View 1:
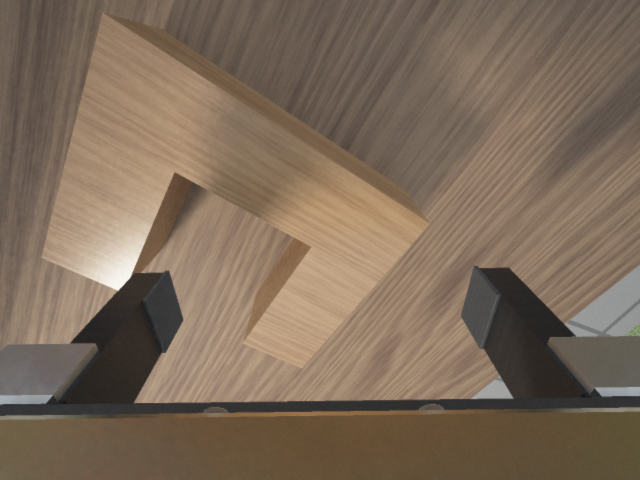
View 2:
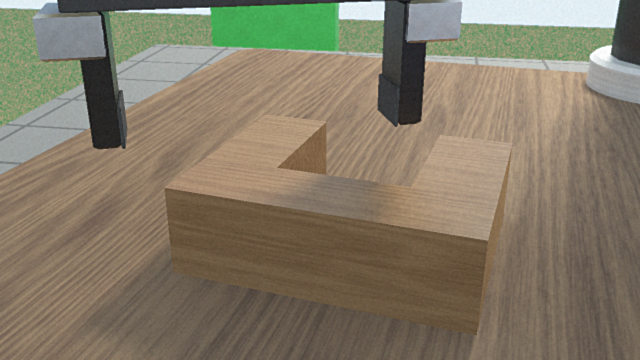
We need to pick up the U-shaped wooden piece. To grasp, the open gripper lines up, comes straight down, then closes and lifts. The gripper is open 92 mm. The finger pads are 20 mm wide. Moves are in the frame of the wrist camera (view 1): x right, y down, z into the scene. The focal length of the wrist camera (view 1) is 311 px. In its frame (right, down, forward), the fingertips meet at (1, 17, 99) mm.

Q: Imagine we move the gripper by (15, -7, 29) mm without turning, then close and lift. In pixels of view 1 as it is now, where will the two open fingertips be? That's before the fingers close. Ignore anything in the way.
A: (246, 266) and (471, 262)

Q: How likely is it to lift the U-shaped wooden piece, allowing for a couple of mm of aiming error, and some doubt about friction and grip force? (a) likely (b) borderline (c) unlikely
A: a

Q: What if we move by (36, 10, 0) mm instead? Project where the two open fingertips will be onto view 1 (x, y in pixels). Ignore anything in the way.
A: (289, 327) and (579, 323)

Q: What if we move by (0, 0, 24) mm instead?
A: (205, 284) and (437, 281)
